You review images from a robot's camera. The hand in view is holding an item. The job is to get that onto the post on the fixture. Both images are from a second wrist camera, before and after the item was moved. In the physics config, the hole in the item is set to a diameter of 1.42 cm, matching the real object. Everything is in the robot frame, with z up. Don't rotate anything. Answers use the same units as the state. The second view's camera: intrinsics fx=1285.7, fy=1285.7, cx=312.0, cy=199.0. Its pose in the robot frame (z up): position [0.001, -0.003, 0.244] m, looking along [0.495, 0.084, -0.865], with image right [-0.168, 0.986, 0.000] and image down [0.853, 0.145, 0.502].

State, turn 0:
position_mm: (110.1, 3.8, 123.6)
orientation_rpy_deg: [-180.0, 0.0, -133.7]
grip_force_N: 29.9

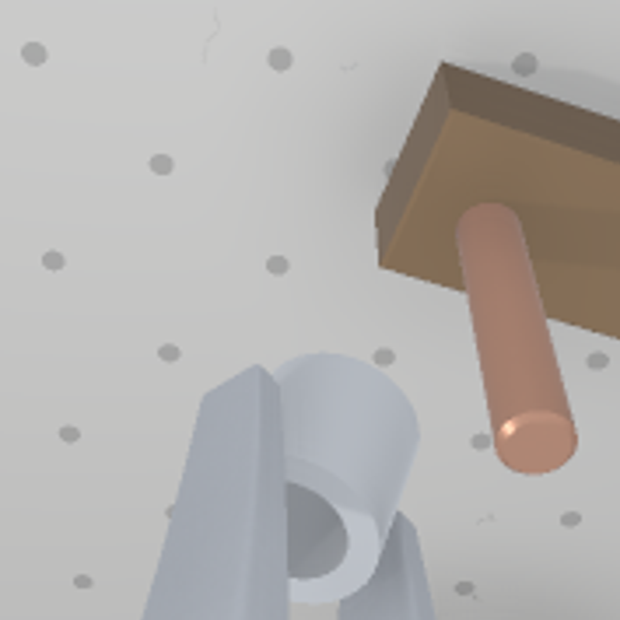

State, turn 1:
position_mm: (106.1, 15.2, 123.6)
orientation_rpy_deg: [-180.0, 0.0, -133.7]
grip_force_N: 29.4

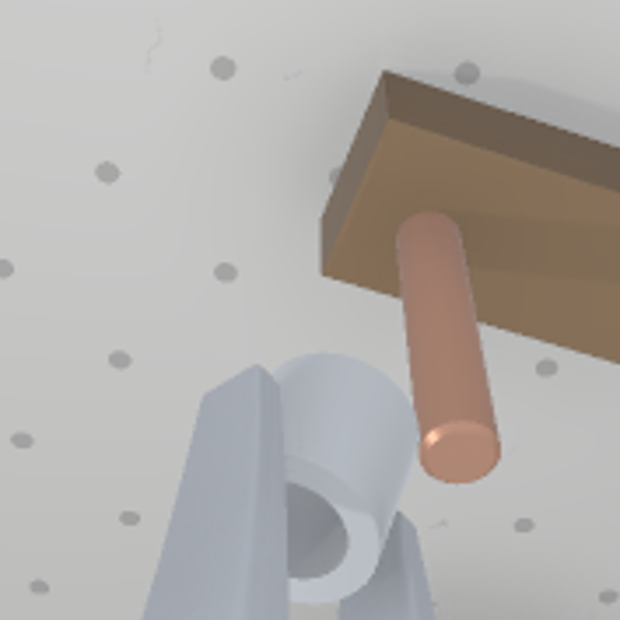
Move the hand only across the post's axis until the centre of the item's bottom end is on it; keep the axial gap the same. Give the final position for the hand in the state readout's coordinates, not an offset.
(130.9, 39.6, 123.6)
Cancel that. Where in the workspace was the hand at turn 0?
(110.1, 3.8, 123.6)
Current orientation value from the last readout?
[-180.0, 0.0, -133.7]
